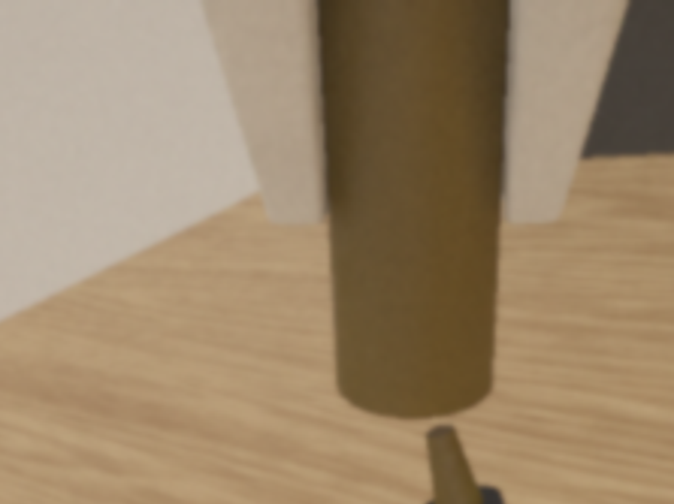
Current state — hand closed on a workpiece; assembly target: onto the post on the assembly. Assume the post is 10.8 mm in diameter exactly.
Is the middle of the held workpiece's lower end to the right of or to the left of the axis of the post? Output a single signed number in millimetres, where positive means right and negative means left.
-1.3
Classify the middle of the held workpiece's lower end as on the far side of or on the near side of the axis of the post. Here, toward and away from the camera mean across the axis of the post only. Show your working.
Lower end at (414, 386), post at (439, 430)
Gap along the axis ≈ 5.9 mm
Pushed straight on, it lands at (430, 443)
Its miss has a component of 9.7 px to the near side
Scale that way ≈ 3.65 px/mm
Offset = 9.7 / 3.65 = 2.7 mm
Answer: near side
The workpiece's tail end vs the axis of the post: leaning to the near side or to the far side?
near side
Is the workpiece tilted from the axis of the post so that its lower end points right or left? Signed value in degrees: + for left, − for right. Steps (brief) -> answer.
Lower end at (414, 386)
20 mm back along its center line: (414, 154)
If it were straight, that would be at (354, 160)
The difference has a component of 59.7 px right
At about 11.57 px/mm, that's 59.7 / 11.57 = 5.2 mm
Its tail end leans asin(5.2 / 20) = 15° that way, so its lower end points left
Answer: 15
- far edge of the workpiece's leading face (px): (408, 354)
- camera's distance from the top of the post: 13.1 cm
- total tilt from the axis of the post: 16 degrees
